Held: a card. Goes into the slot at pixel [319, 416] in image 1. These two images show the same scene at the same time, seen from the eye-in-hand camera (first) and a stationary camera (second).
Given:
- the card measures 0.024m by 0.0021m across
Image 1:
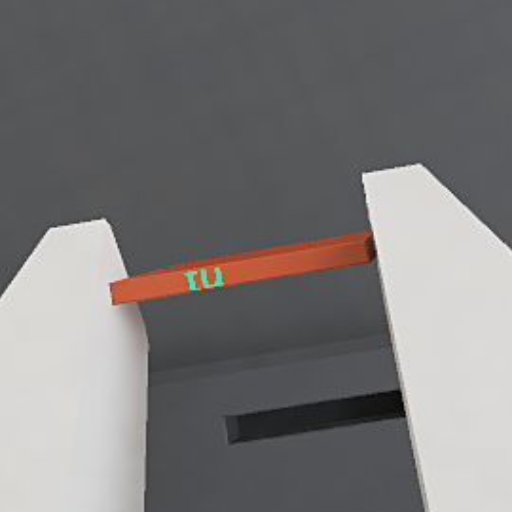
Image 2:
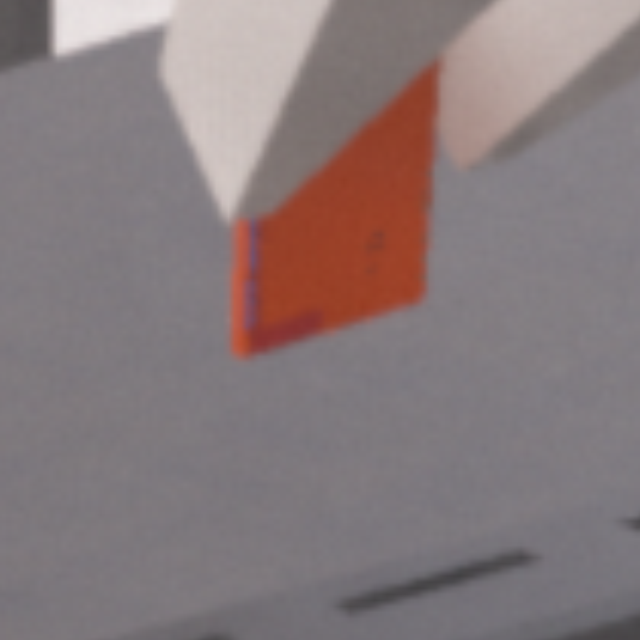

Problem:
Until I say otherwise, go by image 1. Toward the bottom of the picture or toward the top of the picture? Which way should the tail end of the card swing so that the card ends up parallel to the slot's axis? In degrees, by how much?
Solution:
7 deg up
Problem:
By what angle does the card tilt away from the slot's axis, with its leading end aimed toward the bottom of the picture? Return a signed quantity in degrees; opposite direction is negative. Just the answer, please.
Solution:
-7
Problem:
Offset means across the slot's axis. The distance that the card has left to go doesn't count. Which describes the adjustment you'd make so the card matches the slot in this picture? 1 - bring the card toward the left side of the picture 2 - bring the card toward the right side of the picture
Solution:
2
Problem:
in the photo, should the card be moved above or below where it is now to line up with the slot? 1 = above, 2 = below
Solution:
2
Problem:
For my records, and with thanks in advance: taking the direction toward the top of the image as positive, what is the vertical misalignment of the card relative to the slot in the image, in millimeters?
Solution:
+19.7 mm
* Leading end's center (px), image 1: [282, 255]
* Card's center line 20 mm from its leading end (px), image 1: [256, 265]
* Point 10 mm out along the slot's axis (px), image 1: [315, 421]
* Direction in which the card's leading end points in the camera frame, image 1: [0.21, 0.07, 0.98]
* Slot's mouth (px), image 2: [436, 580]
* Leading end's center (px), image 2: [328, 327]
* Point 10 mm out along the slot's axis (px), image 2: [440, 489]
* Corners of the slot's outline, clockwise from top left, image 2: [329, 602], [519, 548], [541, 558], [350, 613]
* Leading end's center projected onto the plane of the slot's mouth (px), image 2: [322, 524]
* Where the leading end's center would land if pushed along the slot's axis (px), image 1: [295, 268]
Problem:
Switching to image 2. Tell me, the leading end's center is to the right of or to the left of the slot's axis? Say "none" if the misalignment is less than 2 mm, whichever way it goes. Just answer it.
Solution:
Left
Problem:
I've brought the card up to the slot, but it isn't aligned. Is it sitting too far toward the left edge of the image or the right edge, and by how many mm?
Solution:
The left edge, 12.3 mm
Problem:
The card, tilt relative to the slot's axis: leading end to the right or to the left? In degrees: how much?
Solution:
1 deg left
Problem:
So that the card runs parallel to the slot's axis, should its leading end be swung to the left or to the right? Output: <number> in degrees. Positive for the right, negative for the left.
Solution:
1
